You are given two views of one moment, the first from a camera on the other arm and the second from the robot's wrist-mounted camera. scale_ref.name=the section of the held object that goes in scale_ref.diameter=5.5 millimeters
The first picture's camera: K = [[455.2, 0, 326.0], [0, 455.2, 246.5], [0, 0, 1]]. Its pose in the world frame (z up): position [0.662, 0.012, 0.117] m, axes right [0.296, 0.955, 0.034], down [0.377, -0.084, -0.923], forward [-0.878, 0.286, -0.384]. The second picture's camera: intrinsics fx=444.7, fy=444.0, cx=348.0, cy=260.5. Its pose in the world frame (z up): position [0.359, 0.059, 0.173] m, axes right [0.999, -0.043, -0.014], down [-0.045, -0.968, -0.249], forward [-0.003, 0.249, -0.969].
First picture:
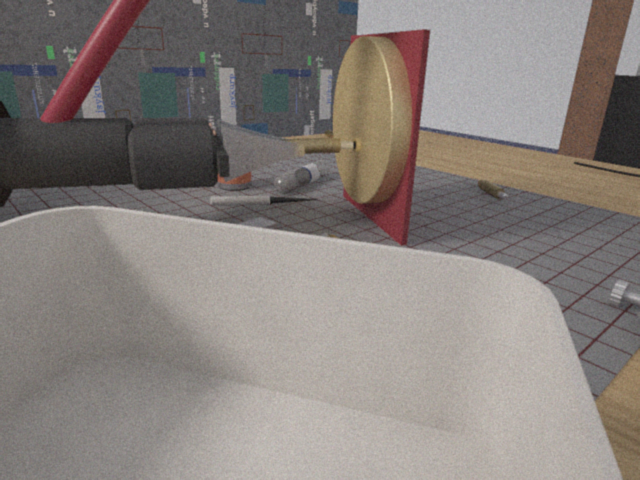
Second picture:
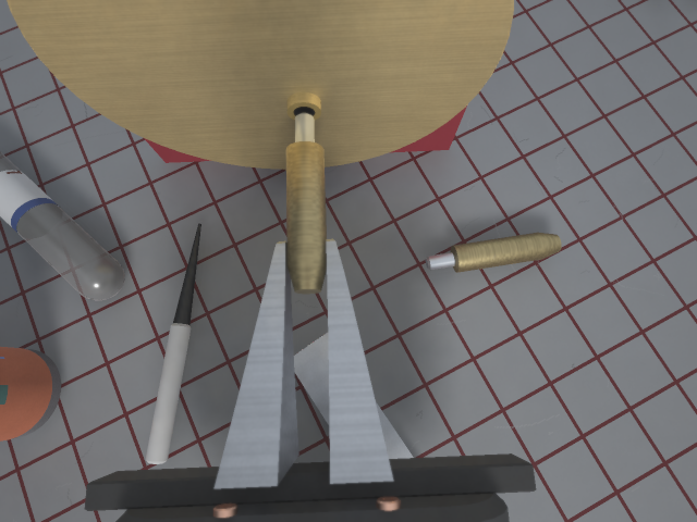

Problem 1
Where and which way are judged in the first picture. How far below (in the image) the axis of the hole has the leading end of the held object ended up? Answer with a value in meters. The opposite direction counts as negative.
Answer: 0.000
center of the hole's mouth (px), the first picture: (354, 145)
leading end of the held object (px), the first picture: (352, 145)
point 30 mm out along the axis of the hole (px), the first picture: (315, 145)
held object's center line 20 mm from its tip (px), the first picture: (326, 145)
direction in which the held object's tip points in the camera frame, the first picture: [0.95, -0.08, 0.29]
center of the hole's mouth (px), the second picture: (304, 112)
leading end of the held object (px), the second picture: (304, 116)
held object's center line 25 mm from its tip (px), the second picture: (306, 196)
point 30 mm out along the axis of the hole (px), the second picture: (306, 209)
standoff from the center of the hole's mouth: 0.001 m
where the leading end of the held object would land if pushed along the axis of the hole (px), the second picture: (304, 112)
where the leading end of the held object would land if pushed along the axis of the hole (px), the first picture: (354, 145)
